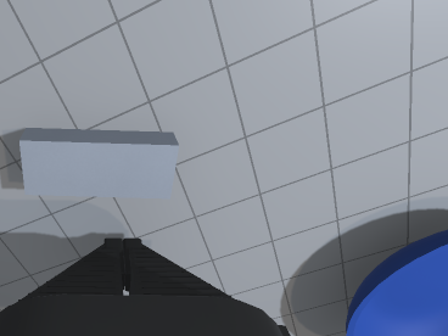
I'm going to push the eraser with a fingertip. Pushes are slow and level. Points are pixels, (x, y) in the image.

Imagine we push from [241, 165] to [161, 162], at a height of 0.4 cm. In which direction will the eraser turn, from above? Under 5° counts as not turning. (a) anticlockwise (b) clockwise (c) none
c

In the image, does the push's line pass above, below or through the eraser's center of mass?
Through it

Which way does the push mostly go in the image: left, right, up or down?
left
